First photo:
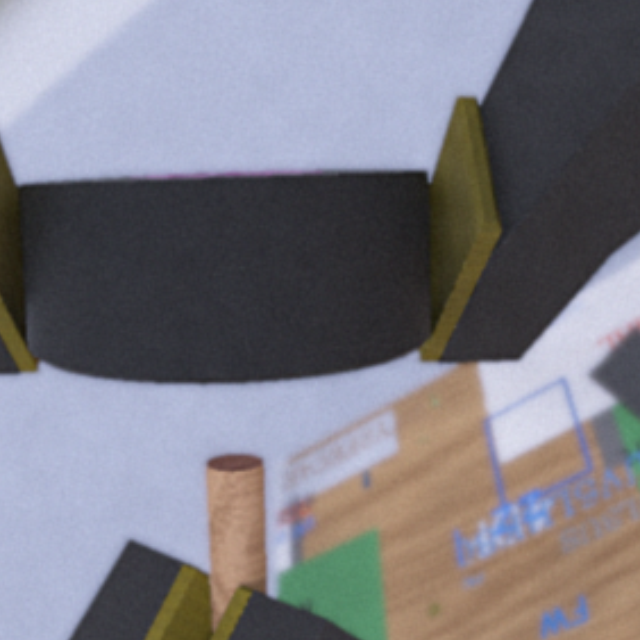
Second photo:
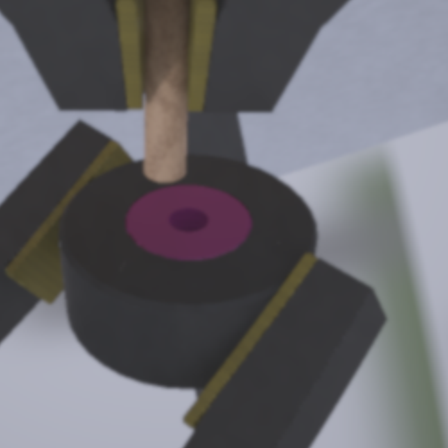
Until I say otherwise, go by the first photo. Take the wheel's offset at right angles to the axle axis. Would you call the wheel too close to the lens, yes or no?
No

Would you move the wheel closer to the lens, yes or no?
Yes
